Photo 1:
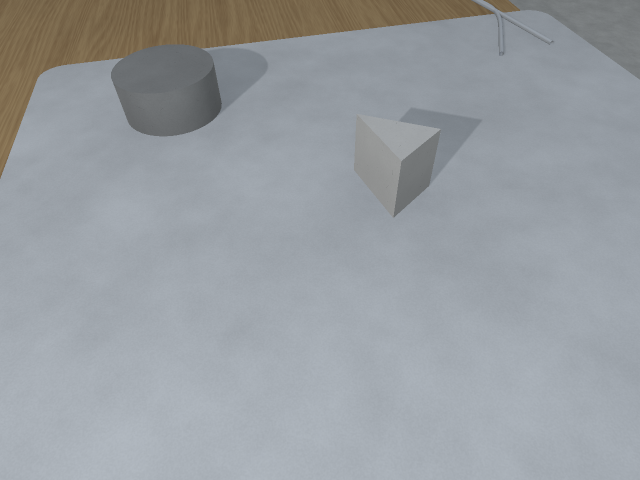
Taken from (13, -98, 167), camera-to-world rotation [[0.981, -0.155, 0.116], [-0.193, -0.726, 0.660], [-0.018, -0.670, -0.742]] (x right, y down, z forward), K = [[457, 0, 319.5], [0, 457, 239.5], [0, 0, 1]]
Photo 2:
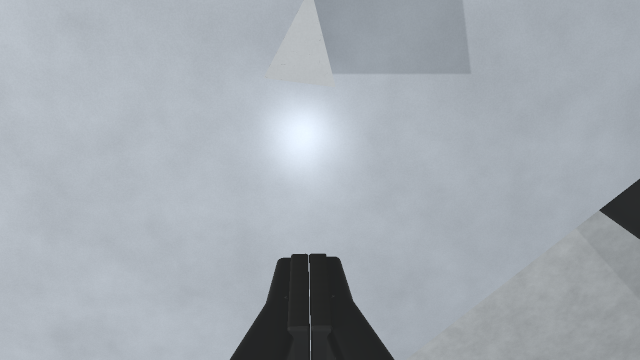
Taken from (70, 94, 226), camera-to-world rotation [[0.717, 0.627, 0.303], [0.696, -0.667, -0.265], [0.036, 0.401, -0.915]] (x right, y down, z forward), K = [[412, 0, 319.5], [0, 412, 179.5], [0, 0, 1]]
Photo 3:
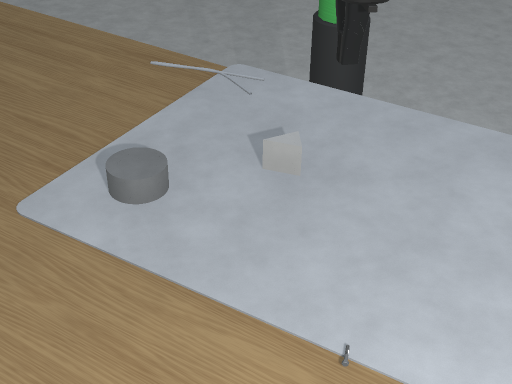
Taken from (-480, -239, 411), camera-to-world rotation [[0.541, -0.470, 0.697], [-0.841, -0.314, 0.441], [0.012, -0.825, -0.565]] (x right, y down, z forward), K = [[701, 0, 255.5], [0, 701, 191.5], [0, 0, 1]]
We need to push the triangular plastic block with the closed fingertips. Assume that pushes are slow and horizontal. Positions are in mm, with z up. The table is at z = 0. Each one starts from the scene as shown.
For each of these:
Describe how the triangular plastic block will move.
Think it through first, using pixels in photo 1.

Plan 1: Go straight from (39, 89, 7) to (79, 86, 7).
Center of mass: (395, 163)
Path: (305, 180) to (379, 173)
Looking along the push, its line passes 7 mm left of the center of mass.
Pushing on the left turns it clockwise.
Answer: It slides, and turns clockwise by about 55° (seen from above).

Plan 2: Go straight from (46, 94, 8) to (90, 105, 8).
Center of mass: (395, 163)
Path: (317, 170) to (388, 148)
Looking along the push, its line passes 24 mm left of the center of mass.
Pushing on the left turns it clockwise.
Answer: It slides, and turns clockwise by about 60° (seen from above).

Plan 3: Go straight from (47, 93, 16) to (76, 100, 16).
Center of mass: (395, 163)
Path: (318, 159) to (366, 144)
Looking along the push, its line passes 23 mm left of the center of mass.
Pushing on the left turns it clockwise.
Answer: It slides, and turns clockwise by about 40° (seen from above).

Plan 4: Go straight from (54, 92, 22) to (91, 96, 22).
Center of mass: (395, 163)
Path: (331, 149) to (397, 136)
Looking along the push, its line passes 17 mm left of the center of mass.
Pushing on the left turns it clockwise.
Answer: It slides, and turns clockwise by about 75° (seen from above).

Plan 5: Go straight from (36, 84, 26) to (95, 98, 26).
Center of mass: (395, 163)
Path: (298, 157) to (404, 127)
Looking along the push, its line passes 17 mm left of the center of mass.
Pushing on the left turns it clockwise.
Answer: It slides, and turns clockwise by about 75° (seen from above).

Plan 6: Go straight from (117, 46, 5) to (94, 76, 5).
Center of mass: (395, 163)
Path: (474, 216) to (411, 184)
Looking along the push, its line passes 6 mm right of the center of mass.
Pushing on the right turns it counterclockwise.
Answer: It slides, and turns counterclockwise by about 15° (seen from above).

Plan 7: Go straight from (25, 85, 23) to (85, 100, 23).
Center of mass: (395, 163)
Path: (276, 165) to (384, 132)
Looking along the push, its line passes 21 mm left of the center of mass.
Pushing on the left turns it clockwise.
Answer: It slides, and turns clockwise by about 55° (seen from above).
